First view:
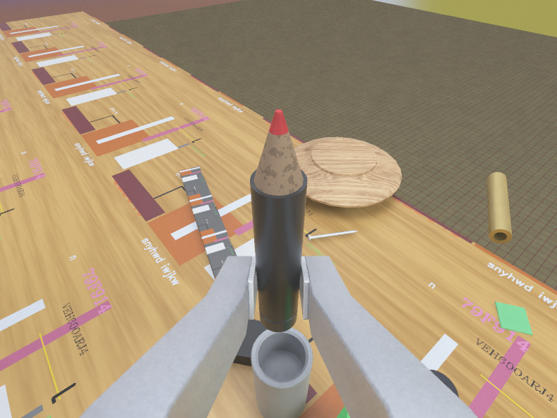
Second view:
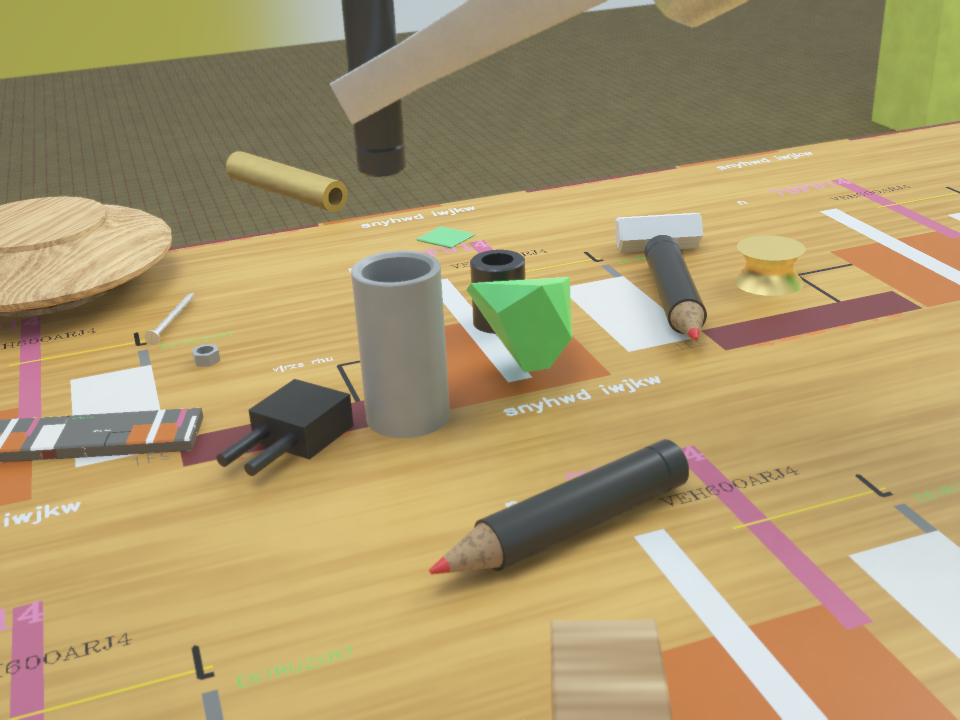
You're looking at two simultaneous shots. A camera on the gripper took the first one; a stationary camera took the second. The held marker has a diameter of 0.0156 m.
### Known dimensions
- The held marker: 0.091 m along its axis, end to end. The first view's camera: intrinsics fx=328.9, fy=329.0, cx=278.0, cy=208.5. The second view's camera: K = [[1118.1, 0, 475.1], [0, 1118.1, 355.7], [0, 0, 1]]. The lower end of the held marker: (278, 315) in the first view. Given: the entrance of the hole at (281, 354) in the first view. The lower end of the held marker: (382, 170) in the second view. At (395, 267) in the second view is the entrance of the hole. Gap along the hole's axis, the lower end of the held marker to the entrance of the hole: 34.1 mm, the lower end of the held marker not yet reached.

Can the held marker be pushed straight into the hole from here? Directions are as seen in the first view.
Yes. It's lined up and straight, so guide it straight in.
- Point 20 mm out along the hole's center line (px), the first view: (282, 334)
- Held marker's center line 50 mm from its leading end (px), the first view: (278, 233)
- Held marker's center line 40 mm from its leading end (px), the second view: (371, 43)
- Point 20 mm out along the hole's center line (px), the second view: (391, 210)
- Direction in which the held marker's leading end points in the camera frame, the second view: [0.04, 0.89, 0.46]
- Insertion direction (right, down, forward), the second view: [0.04, 0.89, 0.46]
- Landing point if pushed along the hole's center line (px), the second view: (390, 268)
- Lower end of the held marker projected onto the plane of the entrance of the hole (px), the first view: (278, 352)
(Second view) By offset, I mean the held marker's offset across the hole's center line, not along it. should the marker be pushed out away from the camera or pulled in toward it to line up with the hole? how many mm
pushed out away from the camera, 1.0 mm
